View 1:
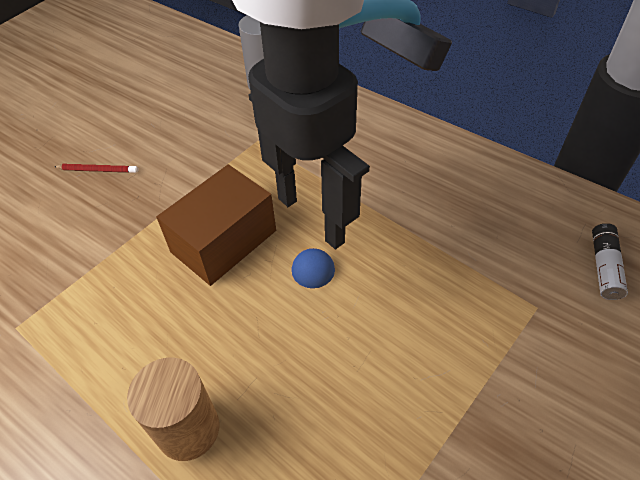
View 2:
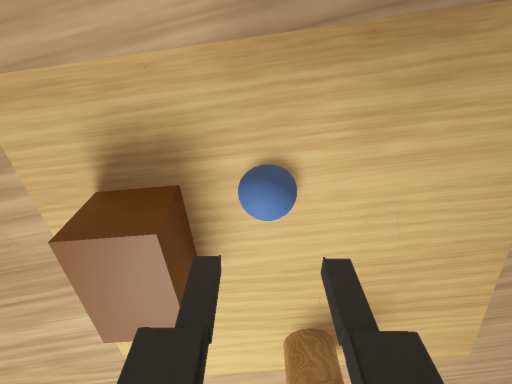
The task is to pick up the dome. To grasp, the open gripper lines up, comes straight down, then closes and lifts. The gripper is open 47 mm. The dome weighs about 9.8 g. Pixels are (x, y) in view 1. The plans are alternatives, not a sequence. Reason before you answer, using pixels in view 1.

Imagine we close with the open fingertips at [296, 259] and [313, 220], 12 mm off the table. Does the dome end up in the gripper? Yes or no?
Way in: a finger hits the dome at [301, 257].
Answer: No

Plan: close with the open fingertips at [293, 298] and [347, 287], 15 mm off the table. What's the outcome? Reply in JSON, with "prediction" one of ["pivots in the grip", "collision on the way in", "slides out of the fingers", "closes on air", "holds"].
Way in: clear.
Between the pads: nothing. They close 18 mm to the side of it.
Answer: {"prediction": "closes on air"}
